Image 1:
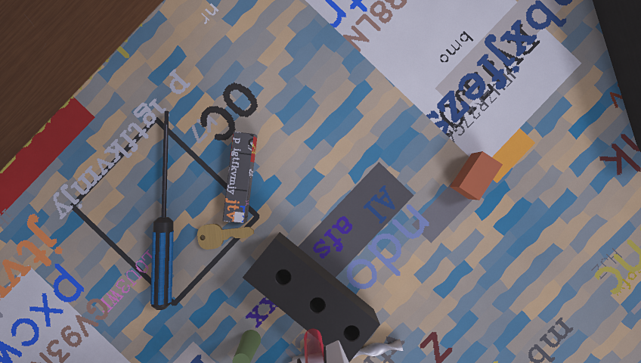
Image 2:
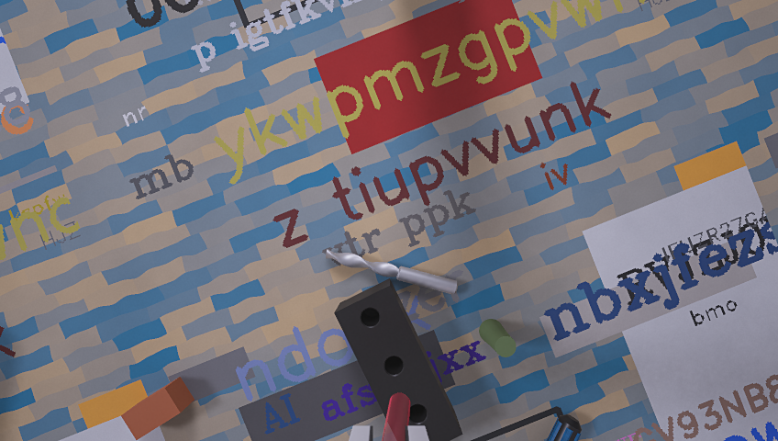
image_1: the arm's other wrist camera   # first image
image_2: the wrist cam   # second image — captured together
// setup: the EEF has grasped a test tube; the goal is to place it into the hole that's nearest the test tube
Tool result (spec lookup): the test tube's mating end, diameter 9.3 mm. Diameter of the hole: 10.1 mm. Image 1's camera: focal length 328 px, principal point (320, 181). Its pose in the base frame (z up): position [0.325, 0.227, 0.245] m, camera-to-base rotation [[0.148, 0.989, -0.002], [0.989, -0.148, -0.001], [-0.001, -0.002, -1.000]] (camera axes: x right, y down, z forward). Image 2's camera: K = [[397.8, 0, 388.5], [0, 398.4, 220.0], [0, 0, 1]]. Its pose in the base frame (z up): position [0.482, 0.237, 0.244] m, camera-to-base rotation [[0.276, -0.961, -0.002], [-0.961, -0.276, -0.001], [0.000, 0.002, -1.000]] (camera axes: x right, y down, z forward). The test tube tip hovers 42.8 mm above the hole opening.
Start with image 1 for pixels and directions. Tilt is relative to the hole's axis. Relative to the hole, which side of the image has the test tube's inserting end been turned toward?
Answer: Left
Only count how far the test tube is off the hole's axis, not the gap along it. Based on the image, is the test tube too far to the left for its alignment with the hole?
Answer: Yes
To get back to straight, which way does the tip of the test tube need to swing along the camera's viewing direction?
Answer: Toward the camera
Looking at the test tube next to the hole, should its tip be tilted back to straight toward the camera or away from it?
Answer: Its tip should be tilted back toward the camera.
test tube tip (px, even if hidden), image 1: (312, 337)
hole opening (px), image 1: (317, 305)
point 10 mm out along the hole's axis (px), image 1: (317, 311)
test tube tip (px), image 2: (400, 402)
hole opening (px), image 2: (394, 365)
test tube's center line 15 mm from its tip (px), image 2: (397, 421)
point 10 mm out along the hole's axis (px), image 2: (394, 372)
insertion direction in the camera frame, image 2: [0.00, 0.00, 1.00]
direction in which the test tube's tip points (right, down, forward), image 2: [0.10, -0.07, 0.99]
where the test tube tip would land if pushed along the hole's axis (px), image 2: (397, 366)
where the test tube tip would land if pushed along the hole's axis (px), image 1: (314, 306)
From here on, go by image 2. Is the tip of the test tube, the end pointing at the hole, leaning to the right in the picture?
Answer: Yes
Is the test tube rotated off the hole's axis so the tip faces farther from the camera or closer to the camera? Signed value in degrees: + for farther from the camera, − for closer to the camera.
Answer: -3
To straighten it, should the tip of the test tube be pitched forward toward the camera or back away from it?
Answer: The tip should be pitched back away from the camera.
